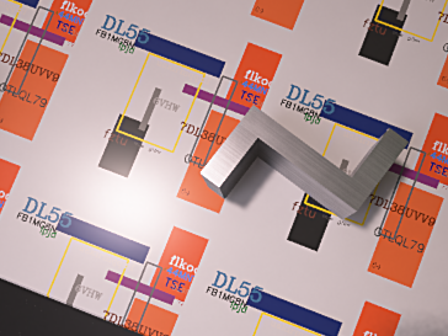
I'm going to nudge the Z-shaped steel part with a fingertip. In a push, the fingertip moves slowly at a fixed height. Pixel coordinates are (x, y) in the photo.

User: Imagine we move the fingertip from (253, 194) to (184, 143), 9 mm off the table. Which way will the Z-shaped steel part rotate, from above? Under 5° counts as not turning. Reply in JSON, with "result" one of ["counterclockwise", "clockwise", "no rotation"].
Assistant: {"result": "clockwise"}

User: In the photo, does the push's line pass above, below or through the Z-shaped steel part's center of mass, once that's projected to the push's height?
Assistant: Below it

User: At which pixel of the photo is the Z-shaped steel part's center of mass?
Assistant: (300, 166)

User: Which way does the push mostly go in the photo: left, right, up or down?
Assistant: left
